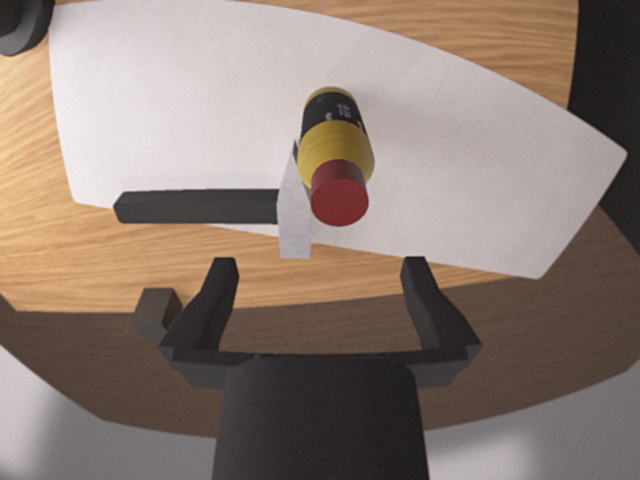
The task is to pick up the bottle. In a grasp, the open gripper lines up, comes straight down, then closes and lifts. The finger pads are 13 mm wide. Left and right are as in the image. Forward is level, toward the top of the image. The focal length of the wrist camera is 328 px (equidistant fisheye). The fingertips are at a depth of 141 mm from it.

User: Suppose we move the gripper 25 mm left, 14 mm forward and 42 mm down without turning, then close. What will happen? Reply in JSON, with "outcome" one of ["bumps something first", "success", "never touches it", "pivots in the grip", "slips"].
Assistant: {"outcome": "bumps something first"}
